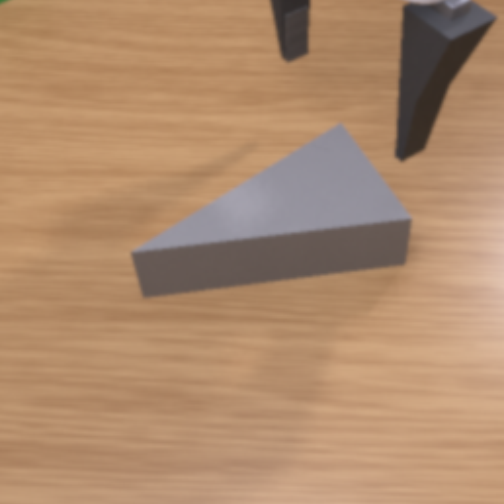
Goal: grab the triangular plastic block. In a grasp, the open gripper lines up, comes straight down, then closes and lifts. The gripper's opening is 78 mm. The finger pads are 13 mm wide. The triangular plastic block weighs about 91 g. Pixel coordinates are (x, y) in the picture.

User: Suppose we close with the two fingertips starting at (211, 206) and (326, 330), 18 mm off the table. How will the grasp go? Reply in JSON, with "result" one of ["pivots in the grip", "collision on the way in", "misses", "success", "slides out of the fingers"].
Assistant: {"result": "success"}
